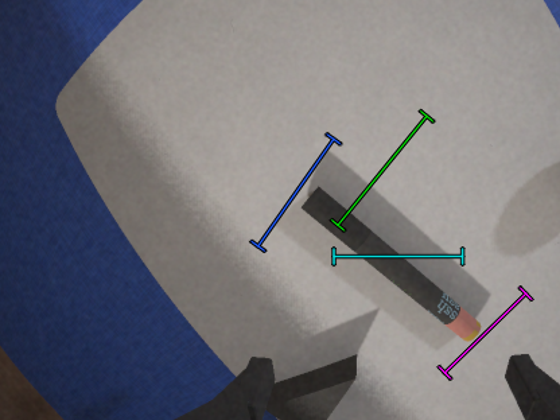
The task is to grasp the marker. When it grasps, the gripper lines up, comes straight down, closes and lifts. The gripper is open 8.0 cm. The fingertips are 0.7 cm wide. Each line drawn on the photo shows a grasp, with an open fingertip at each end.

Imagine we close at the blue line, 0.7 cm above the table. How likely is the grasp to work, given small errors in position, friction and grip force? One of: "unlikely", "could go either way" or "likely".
unlikely
